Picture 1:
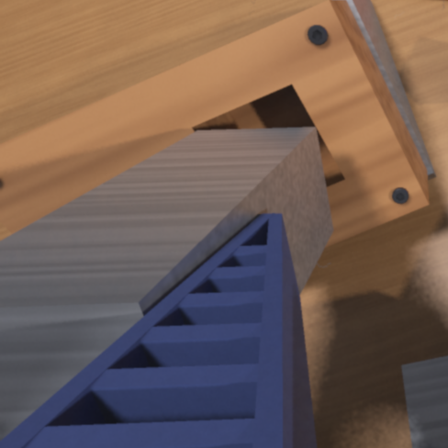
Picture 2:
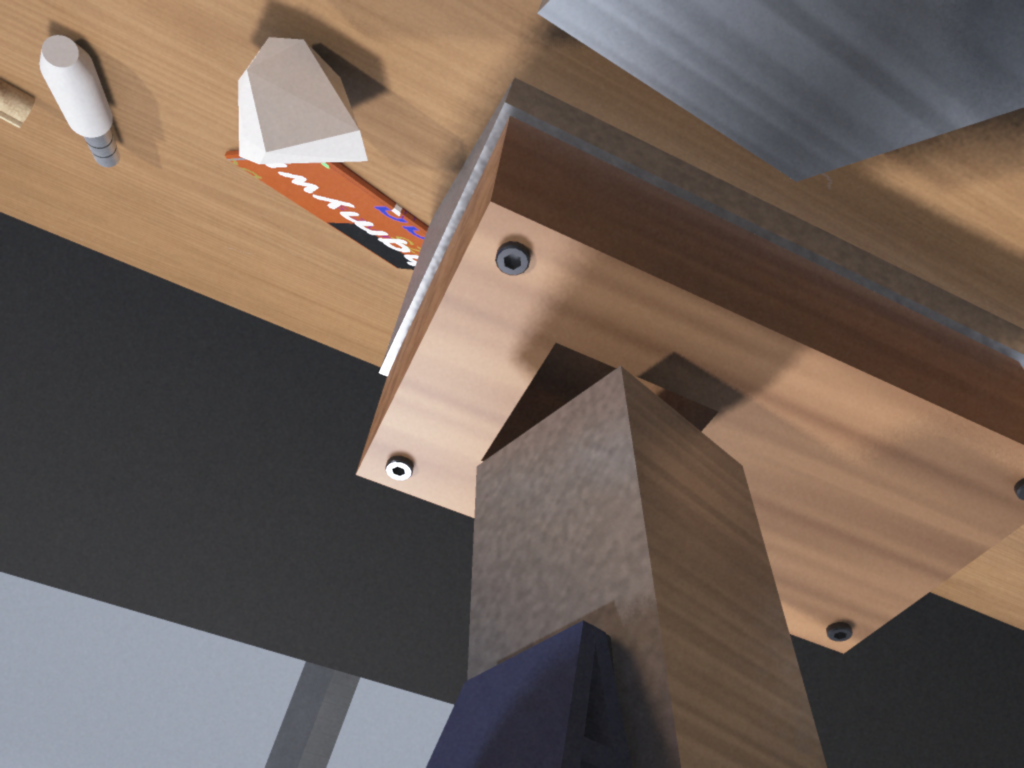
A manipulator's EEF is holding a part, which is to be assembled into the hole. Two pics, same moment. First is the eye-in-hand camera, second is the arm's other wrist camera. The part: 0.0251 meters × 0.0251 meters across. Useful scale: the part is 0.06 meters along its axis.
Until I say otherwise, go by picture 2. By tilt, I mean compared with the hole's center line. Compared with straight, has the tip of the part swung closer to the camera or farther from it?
closer
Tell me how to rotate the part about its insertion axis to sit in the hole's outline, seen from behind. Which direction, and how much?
Counterclockwise, 20.2 degrees
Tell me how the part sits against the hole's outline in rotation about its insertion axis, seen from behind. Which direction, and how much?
Clockwise, 20.2 degrees
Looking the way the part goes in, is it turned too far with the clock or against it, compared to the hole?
With it
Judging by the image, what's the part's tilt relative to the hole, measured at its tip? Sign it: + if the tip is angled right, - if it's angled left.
-4.7°
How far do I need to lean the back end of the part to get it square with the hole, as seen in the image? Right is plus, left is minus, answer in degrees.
-4.7°
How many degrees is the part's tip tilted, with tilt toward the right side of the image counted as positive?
-4.7°
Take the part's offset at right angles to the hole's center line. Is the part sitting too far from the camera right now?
No
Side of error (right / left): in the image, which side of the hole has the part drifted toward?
Right
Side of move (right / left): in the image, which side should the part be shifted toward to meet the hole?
Left
